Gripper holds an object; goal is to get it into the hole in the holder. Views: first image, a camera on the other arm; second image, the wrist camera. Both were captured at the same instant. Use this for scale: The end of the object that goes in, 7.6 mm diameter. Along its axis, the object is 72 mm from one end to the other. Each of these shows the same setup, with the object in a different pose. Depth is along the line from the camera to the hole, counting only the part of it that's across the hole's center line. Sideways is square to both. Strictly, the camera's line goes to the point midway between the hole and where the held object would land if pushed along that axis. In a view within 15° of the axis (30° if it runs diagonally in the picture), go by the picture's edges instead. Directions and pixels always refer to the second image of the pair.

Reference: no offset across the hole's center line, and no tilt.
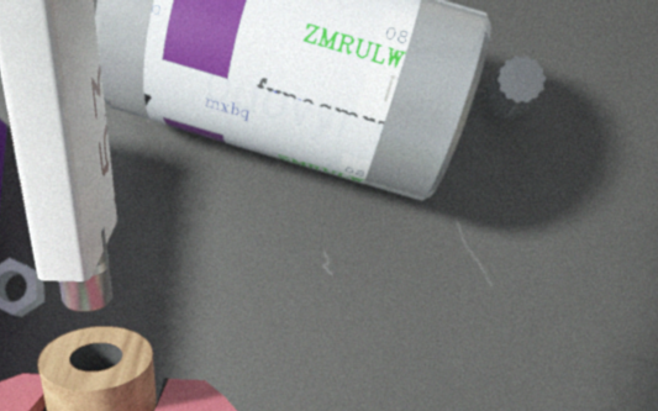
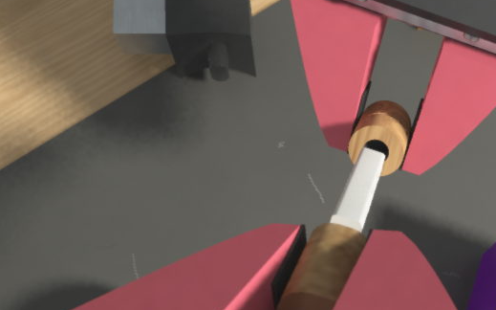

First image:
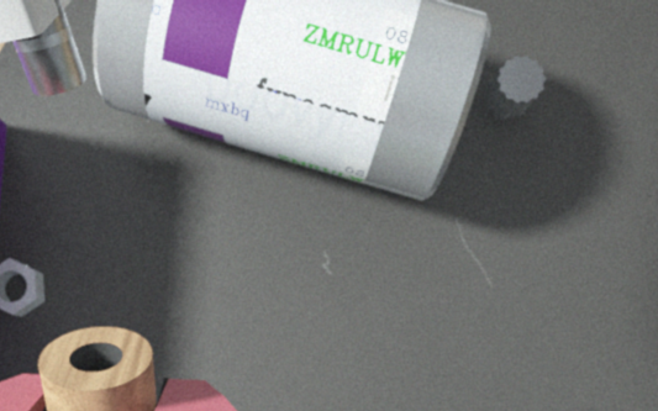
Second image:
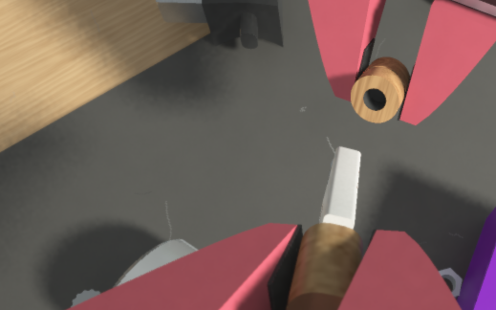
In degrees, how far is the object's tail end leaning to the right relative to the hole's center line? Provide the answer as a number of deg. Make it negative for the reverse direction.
12
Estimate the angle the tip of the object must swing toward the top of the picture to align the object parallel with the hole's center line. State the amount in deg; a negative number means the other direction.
0
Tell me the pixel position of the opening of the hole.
(374, 99)
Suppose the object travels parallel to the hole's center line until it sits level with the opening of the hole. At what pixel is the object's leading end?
(374, 115)

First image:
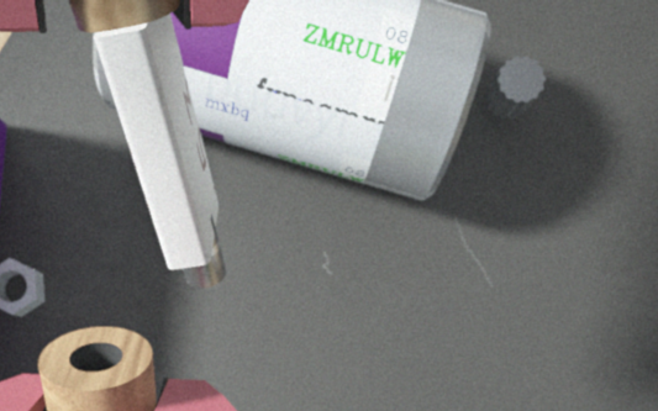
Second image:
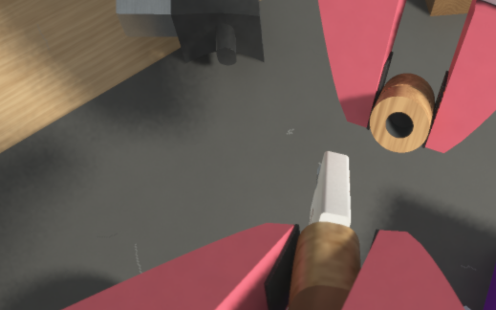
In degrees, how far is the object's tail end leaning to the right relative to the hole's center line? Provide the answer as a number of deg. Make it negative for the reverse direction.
11
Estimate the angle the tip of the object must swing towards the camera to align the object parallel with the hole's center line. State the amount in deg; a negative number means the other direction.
7
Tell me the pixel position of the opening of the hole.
(399, 125)
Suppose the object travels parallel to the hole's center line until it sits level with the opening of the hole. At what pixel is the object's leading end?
(332, 165)
